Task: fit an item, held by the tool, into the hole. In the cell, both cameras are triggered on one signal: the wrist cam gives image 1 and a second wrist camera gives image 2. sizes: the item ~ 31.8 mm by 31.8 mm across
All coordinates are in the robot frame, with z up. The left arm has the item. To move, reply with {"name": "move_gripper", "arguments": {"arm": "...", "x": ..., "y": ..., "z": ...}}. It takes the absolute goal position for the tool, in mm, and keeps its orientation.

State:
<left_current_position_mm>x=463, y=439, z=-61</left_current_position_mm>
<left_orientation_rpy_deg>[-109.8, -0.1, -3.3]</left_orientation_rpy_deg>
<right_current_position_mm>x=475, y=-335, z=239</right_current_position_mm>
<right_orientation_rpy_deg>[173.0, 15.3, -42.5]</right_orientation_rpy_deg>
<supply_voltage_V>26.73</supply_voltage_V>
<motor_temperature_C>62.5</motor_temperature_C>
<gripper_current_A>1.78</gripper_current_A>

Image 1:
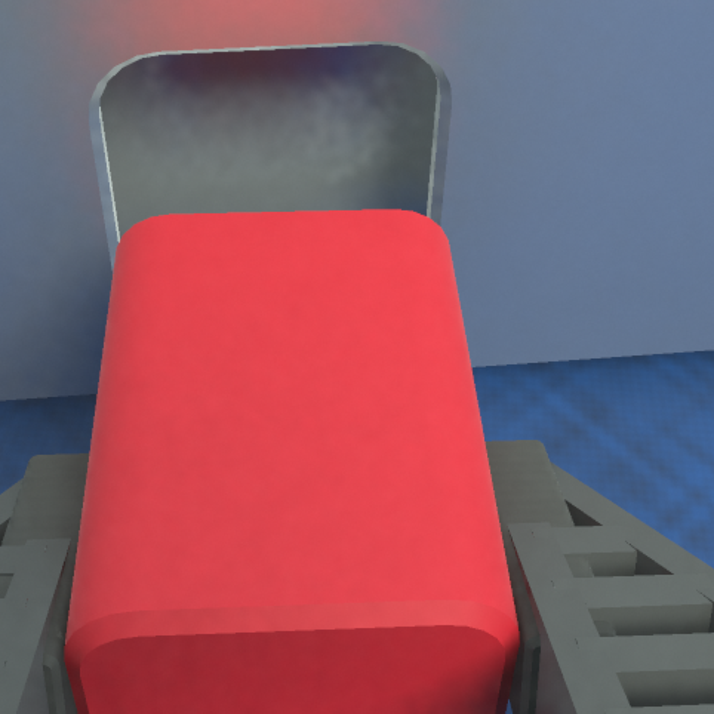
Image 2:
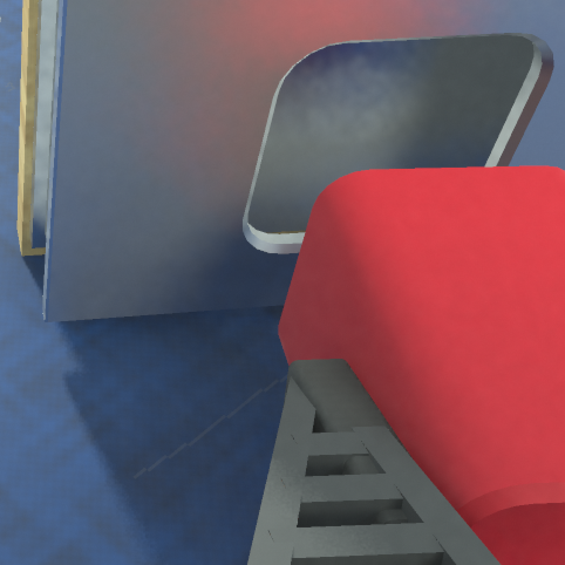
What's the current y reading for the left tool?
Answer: 439
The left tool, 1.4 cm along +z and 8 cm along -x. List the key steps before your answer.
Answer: Now at x=463, y=439, z=-61
Move by x=-80, y=0, z=14
x: 463 - 80 = 383
y: 439 + 0 = 439
z: -61 + 14 = -47
Answer: {"name": "move_gripper", "arguments": {"arm": "left", "x": 383, "y": 439, "z": -47}}
